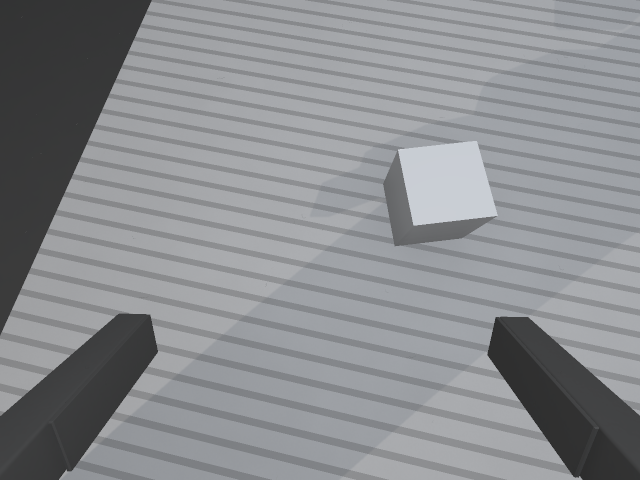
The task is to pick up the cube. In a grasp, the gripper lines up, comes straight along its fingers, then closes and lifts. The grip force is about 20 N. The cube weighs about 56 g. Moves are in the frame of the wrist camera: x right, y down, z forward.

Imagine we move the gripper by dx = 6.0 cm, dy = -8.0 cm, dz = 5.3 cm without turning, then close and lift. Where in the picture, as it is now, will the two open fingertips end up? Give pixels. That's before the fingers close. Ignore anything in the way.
[331, 139] and [554, 139]

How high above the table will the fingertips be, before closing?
4.1 cm

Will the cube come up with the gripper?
Yes

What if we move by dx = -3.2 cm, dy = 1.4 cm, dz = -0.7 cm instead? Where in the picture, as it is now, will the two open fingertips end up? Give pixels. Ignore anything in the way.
[38, 384] and [398, 388]

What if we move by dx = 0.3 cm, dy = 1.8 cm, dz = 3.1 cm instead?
[200, 355] and [458, 357]
